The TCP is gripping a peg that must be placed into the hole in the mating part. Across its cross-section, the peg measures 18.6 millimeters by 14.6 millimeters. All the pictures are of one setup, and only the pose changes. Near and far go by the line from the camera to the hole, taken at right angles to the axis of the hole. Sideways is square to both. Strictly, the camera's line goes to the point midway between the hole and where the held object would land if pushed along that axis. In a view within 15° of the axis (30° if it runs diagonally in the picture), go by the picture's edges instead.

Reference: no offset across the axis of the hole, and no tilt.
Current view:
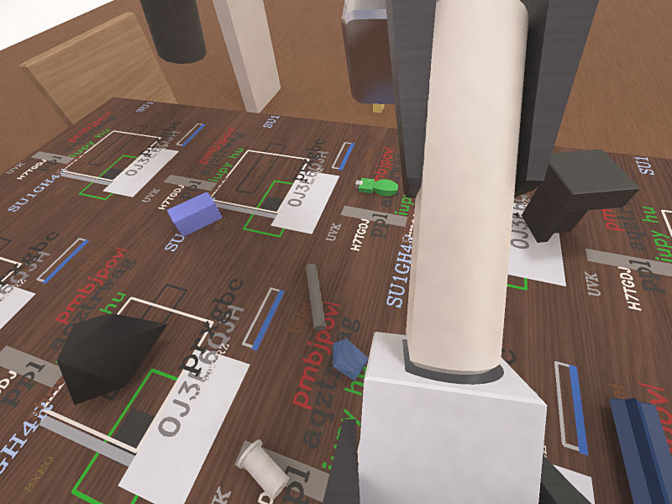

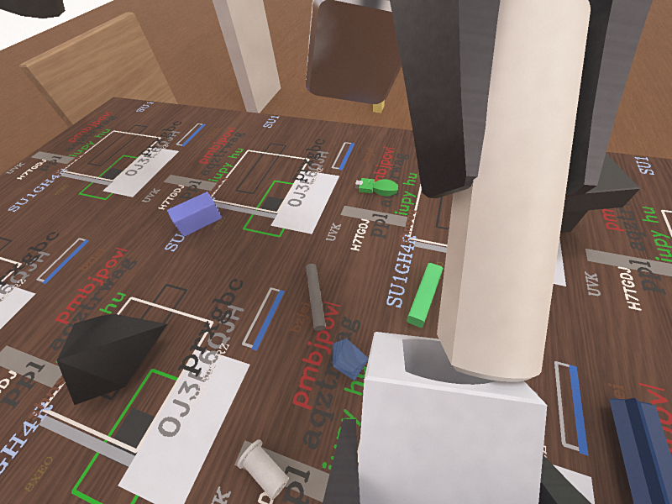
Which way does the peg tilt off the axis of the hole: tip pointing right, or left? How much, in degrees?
left, 2°

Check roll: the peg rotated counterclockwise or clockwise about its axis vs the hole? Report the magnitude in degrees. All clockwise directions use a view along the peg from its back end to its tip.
0°

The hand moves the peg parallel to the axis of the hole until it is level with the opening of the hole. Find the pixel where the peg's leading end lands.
(474, 361)

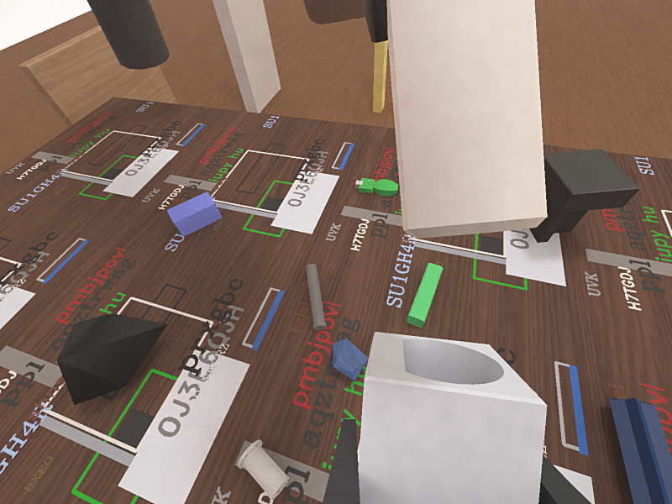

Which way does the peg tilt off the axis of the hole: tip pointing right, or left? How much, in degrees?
right, 8°

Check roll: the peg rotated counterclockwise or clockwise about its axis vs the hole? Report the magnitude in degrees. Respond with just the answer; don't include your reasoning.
0°

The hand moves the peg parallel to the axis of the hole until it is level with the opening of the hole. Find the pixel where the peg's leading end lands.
(439, 405)

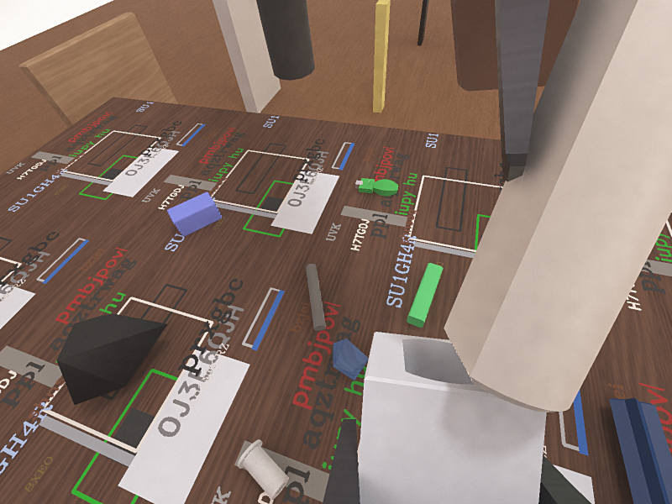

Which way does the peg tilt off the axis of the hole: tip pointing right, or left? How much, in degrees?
left, 17°

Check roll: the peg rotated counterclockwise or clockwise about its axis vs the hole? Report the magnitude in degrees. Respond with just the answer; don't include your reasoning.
counterclockwise, 3°

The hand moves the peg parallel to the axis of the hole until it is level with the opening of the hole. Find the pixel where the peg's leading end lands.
(487, 386)

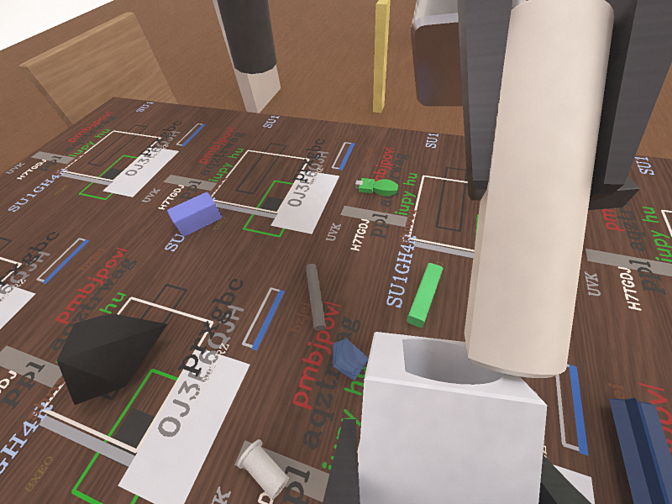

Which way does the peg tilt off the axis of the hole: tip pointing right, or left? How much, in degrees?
left, 2°

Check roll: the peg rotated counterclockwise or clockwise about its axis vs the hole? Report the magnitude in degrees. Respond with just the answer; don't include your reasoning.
clockwise, 10°

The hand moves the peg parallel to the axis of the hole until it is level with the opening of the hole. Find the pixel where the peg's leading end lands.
(498, 361)

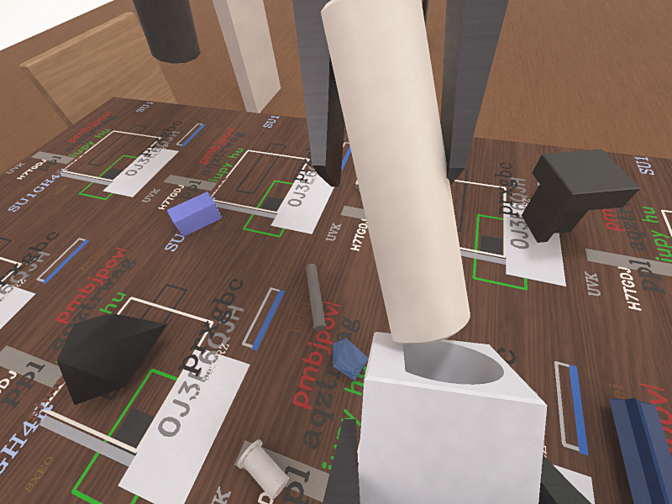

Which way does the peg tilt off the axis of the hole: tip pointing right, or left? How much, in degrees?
right, 13°

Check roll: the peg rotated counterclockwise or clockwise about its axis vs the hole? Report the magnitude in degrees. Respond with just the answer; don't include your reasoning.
0°

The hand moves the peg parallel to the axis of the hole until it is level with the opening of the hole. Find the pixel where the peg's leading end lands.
(418, 341)

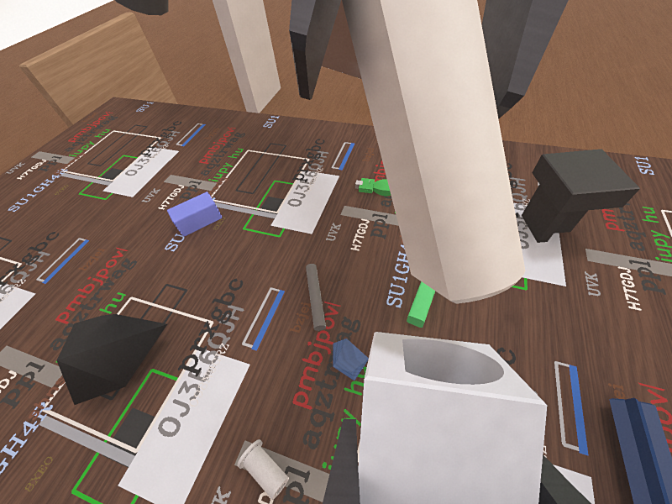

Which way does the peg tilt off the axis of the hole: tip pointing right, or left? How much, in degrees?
right, 15°

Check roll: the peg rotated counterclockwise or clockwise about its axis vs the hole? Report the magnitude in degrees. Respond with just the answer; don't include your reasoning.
counterclockwise, 16°

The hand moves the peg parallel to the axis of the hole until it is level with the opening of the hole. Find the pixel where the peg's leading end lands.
(453, 364)

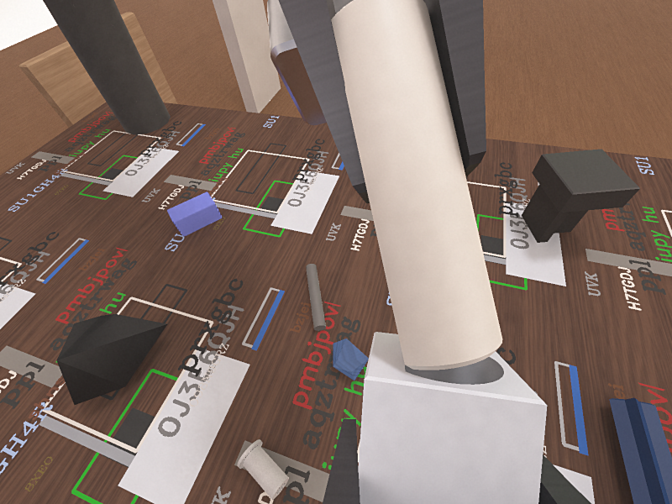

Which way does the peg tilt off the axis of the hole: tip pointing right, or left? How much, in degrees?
right, 16°

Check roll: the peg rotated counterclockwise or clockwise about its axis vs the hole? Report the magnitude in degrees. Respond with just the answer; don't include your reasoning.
clockwise, 5°

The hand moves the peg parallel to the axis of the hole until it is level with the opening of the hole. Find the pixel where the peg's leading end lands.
(439, 362)
